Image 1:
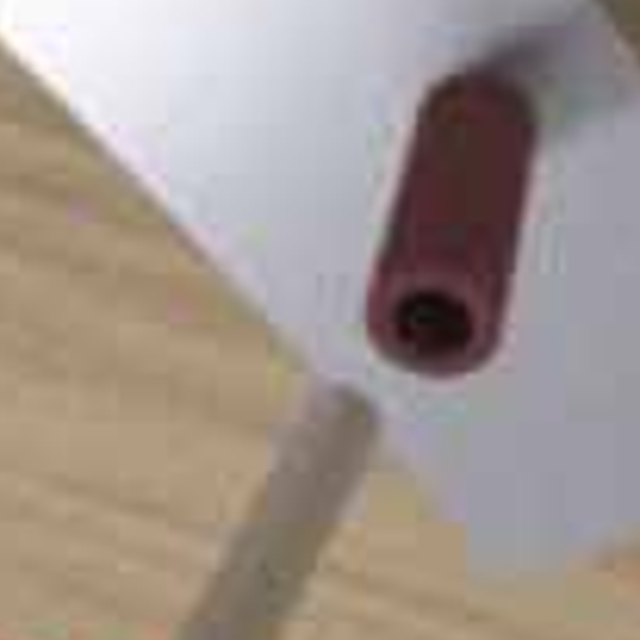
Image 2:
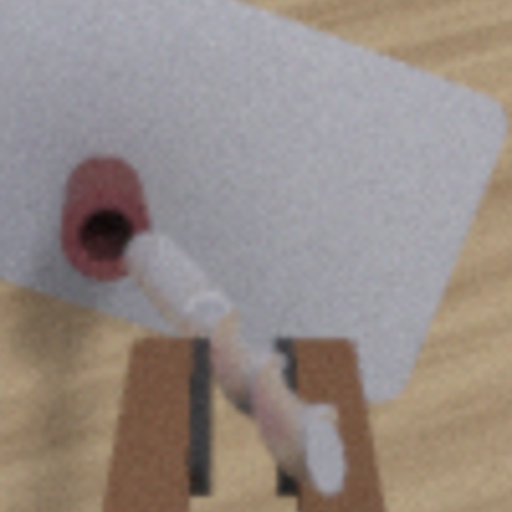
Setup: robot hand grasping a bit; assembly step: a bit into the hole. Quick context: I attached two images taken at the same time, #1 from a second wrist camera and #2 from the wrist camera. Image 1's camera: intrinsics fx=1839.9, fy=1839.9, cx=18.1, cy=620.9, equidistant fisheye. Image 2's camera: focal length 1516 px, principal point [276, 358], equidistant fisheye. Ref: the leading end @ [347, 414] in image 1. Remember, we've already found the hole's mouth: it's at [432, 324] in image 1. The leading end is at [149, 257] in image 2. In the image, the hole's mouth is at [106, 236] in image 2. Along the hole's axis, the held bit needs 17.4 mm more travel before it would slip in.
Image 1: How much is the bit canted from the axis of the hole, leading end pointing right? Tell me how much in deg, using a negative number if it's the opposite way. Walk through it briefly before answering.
Leading end at [347, 414]
20 mm back along its center line: [274, 554]
If it were straight, that would be at [302, 573]
The difference has a component of 32.0 px left
At about 12.44 px/mm, that's 32.0 / 12.44 = 2.6 mm
Its tail end leans asin(2.6 / 20) = 7° that way, so its leading end points right
Final answer: 7
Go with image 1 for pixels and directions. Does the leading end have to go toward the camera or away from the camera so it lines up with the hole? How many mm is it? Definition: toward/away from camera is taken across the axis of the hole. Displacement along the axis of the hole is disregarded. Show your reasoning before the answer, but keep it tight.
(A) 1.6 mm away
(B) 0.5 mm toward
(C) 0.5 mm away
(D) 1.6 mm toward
Leading end at [347, 414], hole at [432, 324]
Gap along the axis ≈ 17.4 mm
Pushed straight in, it lands at [380, 297]
Its miss has a component of 13.6 px toward the camera
Scale that way ≈ 8.25 px/mm
Offset = 13.6 / 8.25 = 1.6 mm
Final answer: A
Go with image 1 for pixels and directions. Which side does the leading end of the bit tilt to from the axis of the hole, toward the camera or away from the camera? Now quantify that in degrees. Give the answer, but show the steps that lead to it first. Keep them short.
If it were straight, the bit would be seen about 42° from end-on
It's seen about 40° from end-on
Its tail end leans 42 - 40 = 2° toward the camera, so its leading end points away from the camera
Final answer: 2° away
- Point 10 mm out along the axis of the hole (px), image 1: [416, 390]
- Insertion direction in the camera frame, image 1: [0.31, -0.72, 0.63]
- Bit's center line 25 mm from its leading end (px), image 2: [186, 299]
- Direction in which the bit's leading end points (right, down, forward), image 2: [-0.26, -0.26, 0.93]
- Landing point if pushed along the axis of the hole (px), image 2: [144, 232]
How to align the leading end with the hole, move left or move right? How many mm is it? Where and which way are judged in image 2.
5.7 mm left
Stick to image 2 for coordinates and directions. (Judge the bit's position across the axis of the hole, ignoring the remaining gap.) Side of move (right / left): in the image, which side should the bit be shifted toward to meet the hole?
Left
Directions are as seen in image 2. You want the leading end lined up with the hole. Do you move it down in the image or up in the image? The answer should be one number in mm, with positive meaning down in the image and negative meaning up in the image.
0.3
